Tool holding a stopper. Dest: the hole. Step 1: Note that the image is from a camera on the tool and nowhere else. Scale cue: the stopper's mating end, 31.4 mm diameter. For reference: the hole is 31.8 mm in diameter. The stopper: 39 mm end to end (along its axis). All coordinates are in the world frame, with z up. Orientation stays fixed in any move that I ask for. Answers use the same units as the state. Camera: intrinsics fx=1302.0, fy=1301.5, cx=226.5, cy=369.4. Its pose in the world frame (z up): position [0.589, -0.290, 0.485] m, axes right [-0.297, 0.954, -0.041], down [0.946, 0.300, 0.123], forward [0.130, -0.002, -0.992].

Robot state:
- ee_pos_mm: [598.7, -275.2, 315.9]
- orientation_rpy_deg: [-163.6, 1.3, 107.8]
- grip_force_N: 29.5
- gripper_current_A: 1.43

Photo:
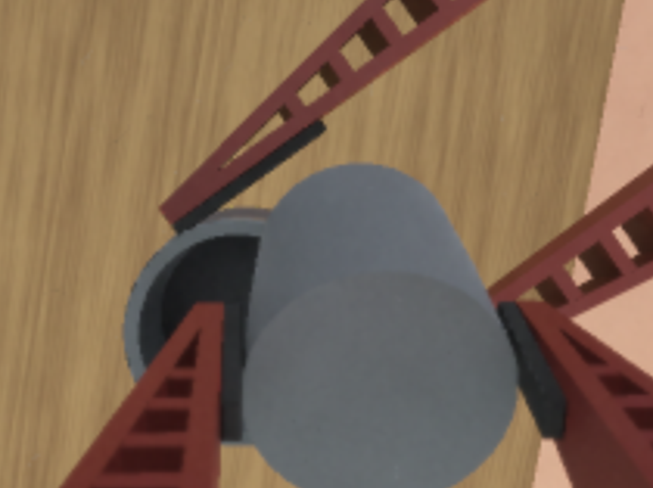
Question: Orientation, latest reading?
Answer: [-163.6, 1.3, 107.8]
